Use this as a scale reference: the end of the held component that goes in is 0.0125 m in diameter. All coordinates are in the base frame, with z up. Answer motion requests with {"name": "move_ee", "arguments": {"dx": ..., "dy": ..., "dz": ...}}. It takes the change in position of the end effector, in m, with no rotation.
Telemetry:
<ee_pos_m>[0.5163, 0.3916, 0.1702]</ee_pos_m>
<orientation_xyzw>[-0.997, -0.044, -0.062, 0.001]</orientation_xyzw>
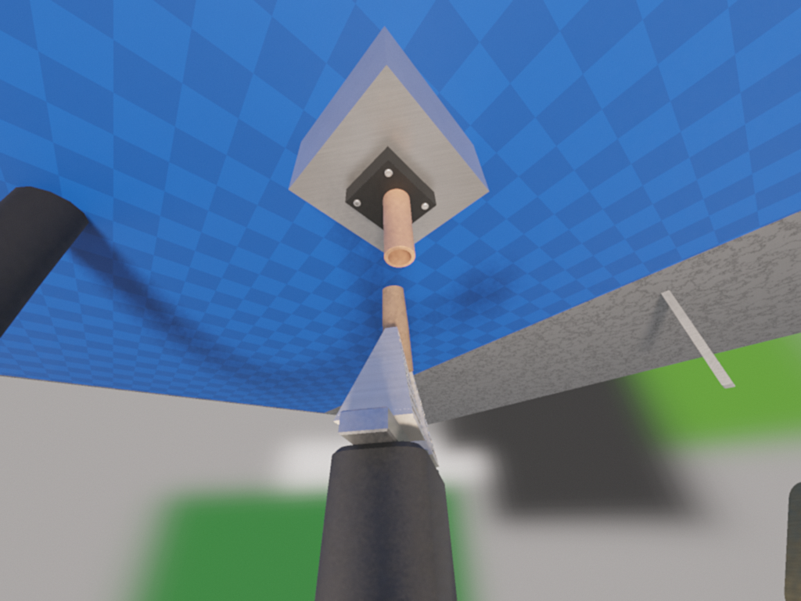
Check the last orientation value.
[-0.997, -0.044, -0.062, 0.001]
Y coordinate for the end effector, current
0.3916
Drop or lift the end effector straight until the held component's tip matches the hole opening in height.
{"name": "move_ee", "arguments": {"dx": 0.0000, "dy": 0.0000, "dz": -0.0215}}
